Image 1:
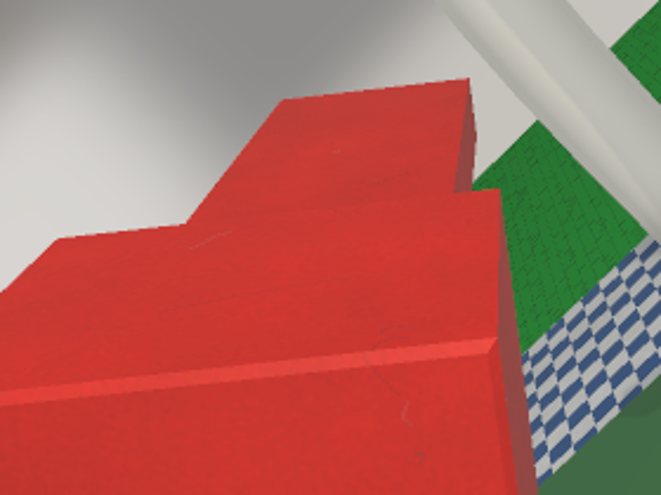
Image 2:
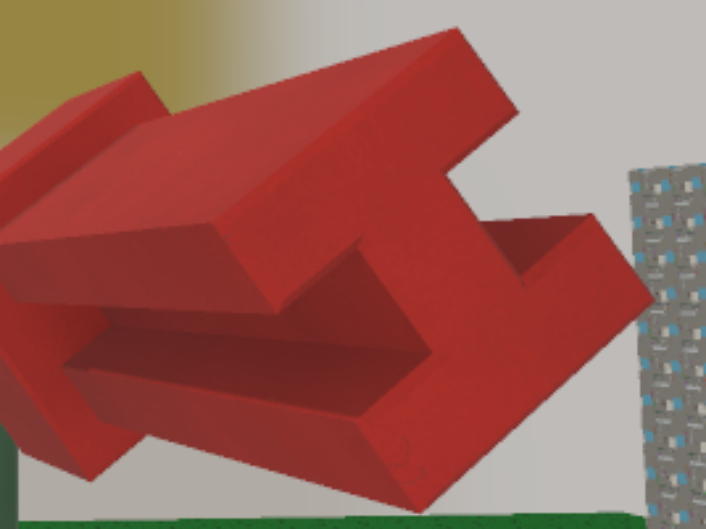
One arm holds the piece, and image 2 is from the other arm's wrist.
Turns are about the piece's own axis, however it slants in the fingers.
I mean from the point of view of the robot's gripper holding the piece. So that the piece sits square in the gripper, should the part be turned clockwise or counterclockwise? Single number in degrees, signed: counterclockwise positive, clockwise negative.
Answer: -7.3

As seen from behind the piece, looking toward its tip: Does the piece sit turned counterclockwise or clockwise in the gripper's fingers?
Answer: counterclockwise

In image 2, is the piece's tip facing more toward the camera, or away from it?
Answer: toward
